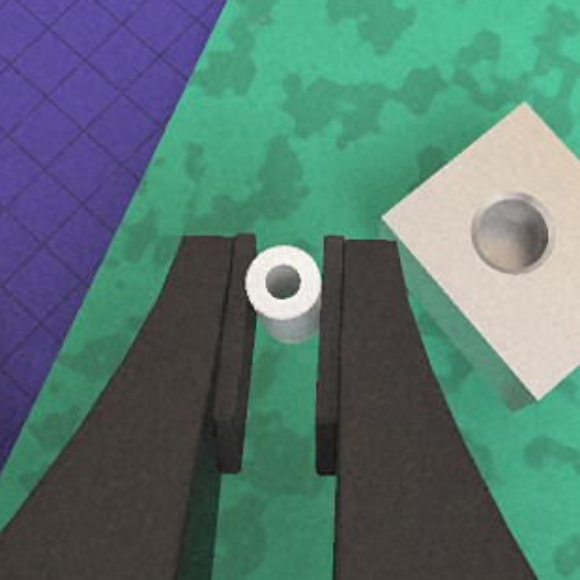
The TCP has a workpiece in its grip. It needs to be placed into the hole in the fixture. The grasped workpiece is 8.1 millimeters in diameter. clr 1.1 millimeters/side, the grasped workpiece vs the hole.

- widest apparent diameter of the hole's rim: 73 px
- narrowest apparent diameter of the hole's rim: 69 px
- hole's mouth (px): (513, 232)
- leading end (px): (292, 311)
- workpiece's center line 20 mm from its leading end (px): (283, 282)
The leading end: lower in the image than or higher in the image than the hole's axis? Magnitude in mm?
lower, 13 mm
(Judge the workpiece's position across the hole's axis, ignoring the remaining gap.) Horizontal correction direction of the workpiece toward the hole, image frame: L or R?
R
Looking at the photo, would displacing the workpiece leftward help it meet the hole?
No
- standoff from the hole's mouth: 13 mm
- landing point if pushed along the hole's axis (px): (297, 326)
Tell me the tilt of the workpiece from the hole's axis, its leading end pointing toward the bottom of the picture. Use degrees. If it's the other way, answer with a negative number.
0
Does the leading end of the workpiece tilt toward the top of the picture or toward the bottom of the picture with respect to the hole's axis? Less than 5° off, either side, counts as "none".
none
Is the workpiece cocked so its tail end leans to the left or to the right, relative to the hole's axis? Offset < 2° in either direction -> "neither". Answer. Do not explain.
neither
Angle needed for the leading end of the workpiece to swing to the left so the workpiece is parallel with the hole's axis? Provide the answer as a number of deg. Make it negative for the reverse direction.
0
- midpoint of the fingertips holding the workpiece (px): (291, 262)
